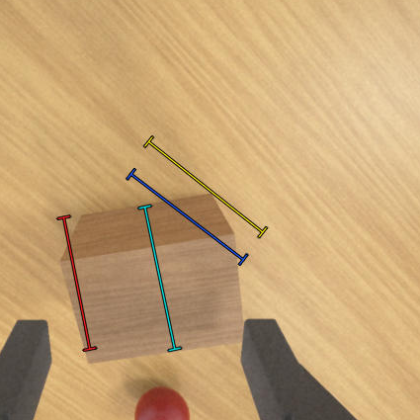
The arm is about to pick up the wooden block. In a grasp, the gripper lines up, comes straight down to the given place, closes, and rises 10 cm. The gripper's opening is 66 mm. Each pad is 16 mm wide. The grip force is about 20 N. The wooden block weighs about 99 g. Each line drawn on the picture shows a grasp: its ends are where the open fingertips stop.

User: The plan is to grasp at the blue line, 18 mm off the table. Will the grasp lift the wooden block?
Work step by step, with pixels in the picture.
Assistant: Open fingertips: (131, 174) and (243, 259)
Way in: clear.
The fingers overlap it by 35 mm from their tips.
They only catch its edge, so the first finger pushes it aside.
Answer: No
